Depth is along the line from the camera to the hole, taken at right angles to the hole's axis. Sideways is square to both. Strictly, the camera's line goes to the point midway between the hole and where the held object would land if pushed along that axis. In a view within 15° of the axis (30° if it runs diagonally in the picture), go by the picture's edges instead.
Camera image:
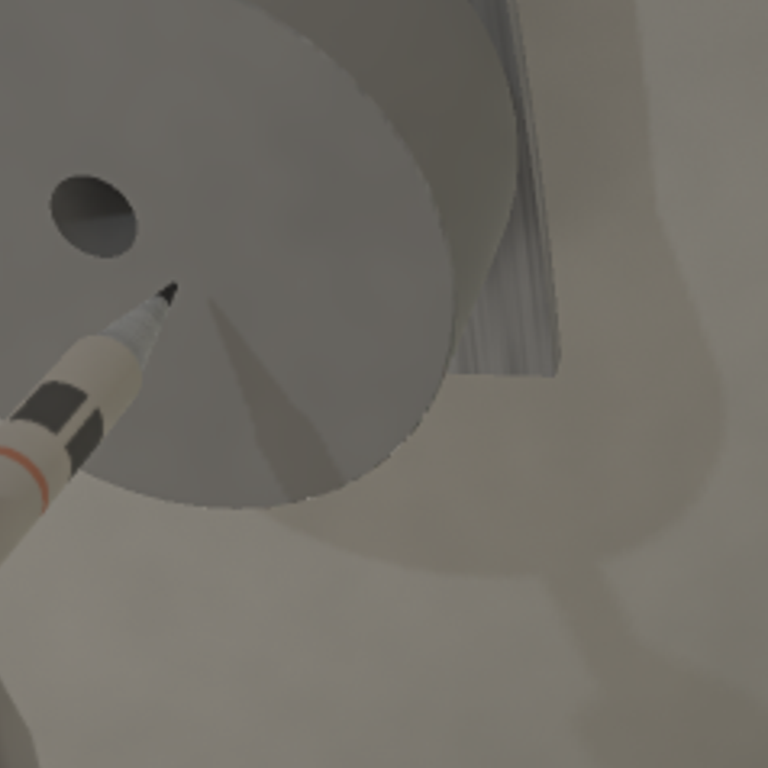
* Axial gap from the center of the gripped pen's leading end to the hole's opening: 6.2 mm
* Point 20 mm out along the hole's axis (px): (26, 296)
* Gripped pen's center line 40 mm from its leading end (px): (47, 438)

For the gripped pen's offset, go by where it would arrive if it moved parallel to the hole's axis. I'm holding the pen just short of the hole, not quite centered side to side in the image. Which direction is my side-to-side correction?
Leftward.

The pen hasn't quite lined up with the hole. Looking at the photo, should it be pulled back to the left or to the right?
It should be pulled back to the left.
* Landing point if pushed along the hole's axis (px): (192, 260)
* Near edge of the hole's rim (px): (114, 187)

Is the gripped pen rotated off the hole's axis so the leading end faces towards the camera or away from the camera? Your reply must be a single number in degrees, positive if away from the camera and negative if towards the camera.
+9

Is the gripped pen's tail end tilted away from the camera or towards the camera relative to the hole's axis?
Towards
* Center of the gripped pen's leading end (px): (174, 285)
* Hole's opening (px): (93, 217)
